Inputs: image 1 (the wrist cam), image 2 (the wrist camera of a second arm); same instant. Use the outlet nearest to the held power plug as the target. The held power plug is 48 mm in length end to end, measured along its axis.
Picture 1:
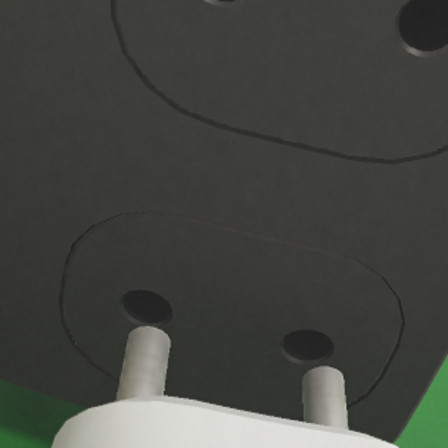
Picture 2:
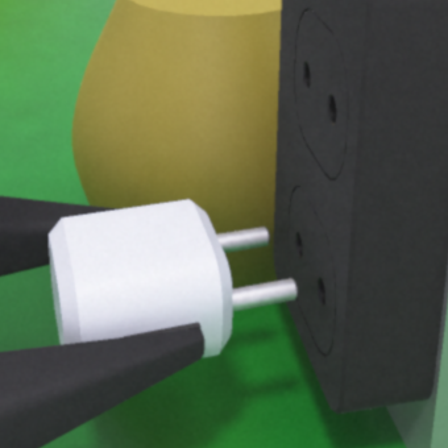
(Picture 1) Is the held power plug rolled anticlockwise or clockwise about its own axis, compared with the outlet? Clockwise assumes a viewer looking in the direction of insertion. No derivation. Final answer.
clockwise

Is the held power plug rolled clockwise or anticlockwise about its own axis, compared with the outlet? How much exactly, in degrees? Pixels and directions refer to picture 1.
clockwise, 5°

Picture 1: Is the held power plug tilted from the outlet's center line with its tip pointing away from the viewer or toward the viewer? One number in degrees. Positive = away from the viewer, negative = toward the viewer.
-1

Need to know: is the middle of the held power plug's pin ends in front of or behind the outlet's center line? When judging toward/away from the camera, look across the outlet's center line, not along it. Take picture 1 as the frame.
in front

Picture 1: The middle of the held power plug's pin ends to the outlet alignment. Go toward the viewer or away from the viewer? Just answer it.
away

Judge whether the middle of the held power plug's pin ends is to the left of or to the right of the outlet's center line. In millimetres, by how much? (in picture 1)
right, 1.8 mm

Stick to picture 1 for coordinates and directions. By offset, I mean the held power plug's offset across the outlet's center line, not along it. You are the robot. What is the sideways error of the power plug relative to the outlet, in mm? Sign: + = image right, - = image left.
+1.8 mm

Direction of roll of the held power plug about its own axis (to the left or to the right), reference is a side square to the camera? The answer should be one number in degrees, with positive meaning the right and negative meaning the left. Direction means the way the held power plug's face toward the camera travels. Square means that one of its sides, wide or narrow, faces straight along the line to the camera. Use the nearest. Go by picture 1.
16

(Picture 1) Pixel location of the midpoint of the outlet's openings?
(226, 330)

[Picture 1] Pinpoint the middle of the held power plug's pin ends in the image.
(237, 358)

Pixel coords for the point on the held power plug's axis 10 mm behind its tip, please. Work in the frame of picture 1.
(234, 431)

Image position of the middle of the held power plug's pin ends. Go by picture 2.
(280, 261)

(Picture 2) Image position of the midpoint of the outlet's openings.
(309, 267)

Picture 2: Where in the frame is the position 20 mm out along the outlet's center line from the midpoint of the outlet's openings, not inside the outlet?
(222, 277)

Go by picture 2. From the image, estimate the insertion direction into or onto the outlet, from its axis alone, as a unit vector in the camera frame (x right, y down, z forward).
[0.97, -0.06, 0.25]

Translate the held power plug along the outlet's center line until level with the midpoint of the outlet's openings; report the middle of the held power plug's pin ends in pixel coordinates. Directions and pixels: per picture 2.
(312, 257)

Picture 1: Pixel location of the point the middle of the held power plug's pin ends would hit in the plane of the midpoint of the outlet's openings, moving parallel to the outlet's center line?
(245, 313)

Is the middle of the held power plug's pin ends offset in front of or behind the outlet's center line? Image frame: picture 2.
in front

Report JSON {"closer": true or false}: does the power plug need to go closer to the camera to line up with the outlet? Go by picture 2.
{"closer": false}

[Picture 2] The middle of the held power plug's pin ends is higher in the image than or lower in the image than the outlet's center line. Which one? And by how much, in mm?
higher, 2.1 mm

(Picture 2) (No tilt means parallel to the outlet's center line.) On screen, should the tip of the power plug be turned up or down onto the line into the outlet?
down

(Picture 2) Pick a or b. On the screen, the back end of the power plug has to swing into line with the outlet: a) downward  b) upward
b
